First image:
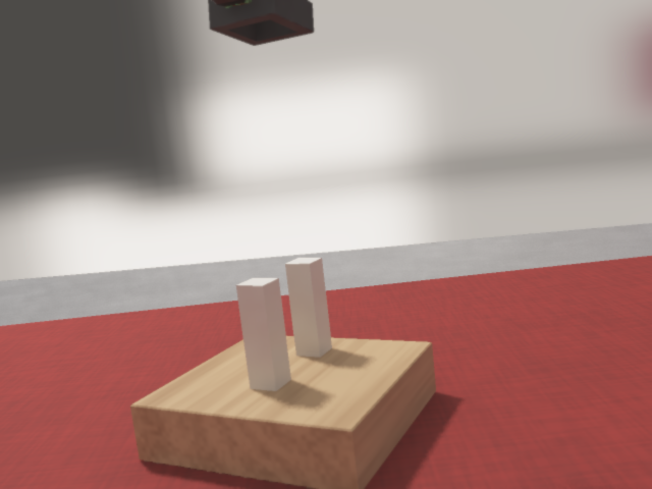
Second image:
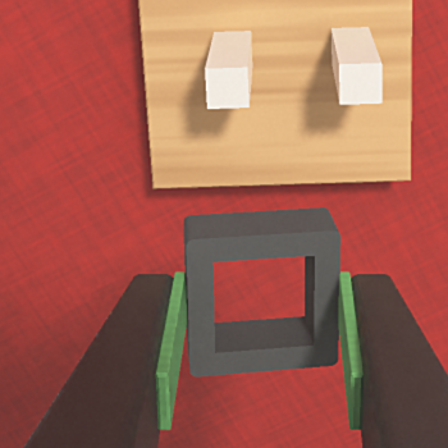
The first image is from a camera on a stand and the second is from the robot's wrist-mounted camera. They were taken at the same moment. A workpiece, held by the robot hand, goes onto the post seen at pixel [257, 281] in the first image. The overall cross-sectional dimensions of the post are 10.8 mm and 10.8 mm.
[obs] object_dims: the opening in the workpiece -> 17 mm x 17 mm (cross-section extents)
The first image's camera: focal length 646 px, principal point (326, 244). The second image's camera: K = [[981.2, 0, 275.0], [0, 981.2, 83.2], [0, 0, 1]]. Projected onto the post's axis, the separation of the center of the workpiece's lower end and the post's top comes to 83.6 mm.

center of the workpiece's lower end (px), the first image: (263, 31)
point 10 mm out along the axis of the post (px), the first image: (253, 253)
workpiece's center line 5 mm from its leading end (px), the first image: (262, 16)
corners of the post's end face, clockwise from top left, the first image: (236, 285), (252, 278), (278, 277), (262, 285)
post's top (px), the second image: (227, 88)
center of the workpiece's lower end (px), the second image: (257, 277)
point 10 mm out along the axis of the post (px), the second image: (225, 100)
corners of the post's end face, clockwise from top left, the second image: (205, 68), (247, 67), (249, 107), (207, 108)
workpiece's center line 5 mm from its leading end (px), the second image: (261, 290)
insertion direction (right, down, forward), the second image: [0.00, -0.30, 0.95]
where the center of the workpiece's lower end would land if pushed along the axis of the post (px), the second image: (263, 120)
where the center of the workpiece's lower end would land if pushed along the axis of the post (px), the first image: (292, 275)
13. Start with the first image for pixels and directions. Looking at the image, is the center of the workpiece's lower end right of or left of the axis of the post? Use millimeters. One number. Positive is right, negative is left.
12.4
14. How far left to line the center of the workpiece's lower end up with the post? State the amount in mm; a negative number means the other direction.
12.4
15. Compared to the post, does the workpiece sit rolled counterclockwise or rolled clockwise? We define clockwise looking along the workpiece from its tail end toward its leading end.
clockwise
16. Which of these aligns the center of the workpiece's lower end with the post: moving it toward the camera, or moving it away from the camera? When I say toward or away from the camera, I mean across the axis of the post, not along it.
toward
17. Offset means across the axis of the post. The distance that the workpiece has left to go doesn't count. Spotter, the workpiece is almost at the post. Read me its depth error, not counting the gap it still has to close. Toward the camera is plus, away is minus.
-2.8 mm
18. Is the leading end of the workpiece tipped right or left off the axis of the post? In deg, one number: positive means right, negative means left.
-4
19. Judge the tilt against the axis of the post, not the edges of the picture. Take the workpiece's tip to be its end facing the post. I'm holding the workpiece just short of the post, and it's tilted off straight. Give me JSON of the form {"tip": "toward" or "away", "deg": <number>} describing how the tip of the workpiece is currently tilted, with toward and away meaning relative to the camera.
{"tip": "toward", "deg": 7}
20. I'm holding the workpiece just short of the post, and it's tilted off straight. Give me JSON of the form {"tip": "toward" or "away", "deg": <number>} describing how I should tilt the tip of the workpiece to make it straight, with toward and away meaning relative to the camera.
{"tip": "away", "deg": 7}
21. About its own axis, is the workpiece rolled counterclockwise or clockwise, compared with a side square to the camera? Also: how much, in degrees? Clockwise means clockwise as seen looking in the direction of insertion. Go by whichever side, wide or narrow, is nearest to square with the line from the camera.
clockwise, 33 deg
